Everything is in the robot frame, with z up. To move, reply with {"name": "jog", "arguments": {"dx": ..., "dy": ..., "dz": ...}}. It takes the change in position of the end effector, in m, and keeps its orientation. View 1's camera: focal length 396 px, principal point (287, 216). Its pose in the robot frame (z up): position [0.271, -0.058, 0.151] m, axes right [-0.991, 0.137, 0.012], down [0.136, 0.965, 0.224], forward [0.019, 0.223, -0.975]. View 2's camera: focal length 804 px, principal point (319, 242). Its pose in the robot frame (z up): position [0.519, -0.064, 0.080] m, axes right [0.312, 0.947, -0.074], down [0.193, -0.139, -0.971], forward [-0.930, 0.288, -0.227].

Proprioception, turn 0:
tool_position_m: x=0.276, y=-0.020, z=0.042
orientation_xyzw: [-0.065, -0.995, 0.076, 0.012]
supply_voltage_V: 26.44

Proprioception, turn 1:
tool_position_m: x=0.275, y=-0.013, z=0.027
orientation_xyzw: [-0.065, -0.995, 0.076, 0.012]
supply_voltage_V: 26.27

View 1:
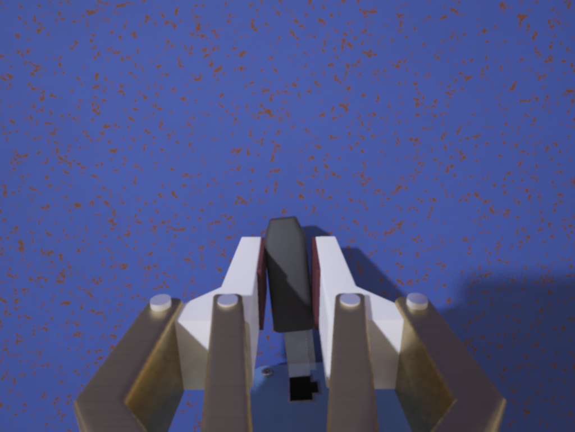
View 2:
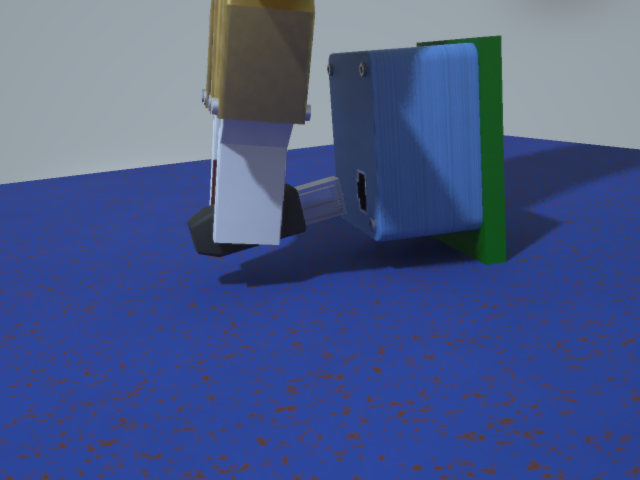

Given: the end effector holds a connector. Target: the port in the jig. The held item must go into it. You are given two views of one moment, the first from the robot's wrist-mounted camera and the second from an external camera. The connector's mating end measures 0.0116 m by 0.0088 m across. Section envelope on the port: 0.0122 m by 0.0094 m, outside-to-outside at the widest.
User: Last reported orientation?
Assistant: [-0.065, -0.995, 0.076, 0.012]
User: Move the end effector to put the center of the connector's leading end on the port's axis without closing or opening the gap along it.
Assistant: {"name": "jog", "arguments": {"dx": 0.000, "dy": 0.000, "dz": 0.000}}
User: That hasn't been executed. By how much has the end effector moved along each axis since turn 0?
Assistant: x=-0.001, y=0.007, z=-0.015
